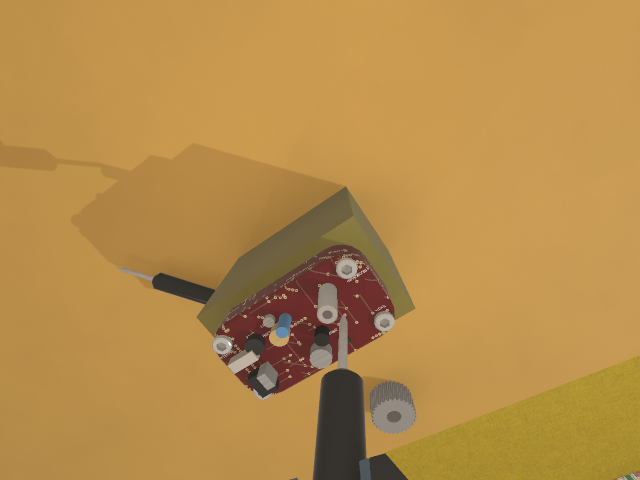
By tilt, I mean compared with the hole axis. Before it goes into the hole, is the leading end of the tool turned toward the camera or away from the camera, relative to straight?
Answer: toward
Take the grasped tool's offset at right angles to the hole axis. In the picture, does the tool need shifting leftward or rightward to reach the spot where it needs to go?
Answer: It needs shifting leftward.
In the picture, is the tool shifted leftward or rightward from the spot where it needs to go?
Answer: It's shifted rightward.
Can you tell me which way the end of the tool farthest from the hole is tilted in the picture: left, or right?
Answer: Left
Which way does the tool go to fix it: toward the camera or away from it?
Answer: Away from the camera, 1.4 mm.
